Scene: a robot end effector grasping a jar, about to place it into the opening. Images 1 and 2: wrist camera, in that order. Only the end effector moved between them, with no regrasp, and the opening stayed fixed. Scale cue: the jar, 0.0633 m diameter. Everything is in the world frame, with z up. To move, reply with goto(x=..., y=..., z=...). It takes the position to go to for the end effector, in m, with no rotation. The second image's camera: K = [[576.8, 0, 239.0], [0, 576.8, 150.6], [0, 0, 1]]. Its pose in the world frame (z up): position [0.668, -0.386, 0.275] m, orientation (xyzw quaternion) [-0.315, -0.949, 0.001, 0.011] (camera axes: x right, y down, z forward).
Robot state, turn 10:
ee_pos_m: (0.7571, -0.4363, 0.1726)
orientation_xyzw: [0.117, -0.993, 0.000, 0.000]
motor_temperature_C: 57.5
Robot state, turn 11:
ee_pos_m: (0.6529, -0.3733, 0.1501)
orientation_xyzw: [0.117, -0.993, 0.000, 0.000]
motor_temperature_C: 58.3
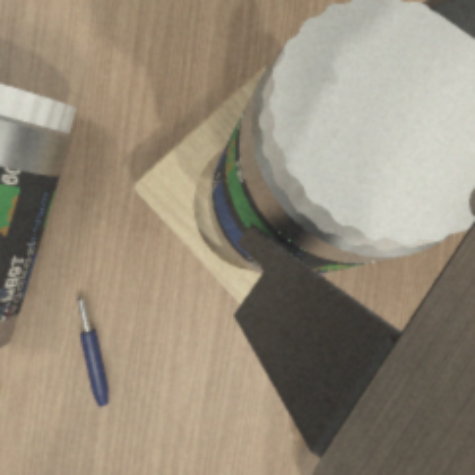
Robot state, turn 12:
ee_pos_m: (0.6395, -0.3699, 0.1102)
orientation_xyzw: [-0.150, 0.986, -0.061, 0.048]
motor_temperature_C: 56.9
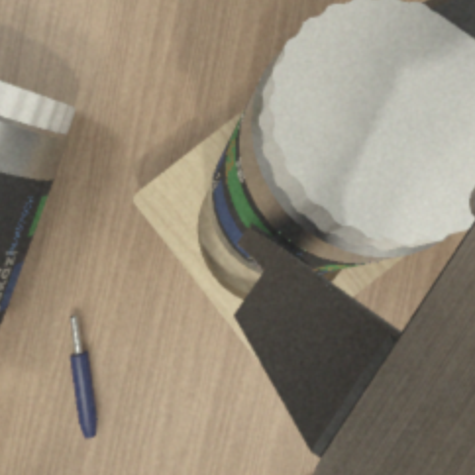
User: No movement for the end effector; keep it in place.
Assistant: goto(x=0.6395, y=-0.3699, z=0.1102)
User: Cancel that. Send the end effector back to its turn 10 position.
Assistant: goto(x=0.7571, y=-0.4363, z=0.1726)
